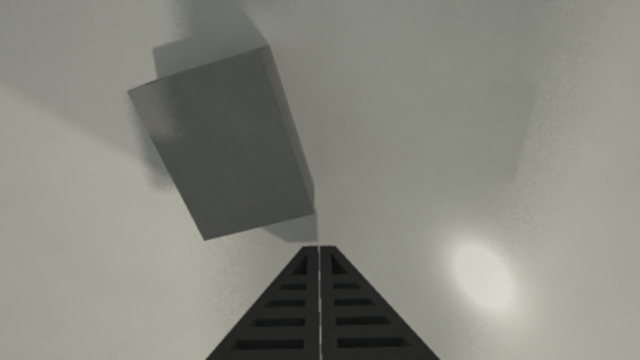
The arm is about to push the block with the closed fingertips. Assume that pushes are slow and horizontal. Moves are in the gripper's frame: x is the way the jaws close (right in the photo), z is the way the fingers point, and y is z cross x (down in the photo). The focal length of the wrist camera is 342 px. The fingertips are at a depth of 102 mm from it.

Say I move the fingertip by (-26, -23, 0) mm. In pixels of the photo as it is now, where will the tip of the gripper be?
(222, 191)

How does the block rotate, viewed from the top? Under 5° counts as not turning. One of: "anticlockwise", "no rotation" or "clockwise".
clockwise
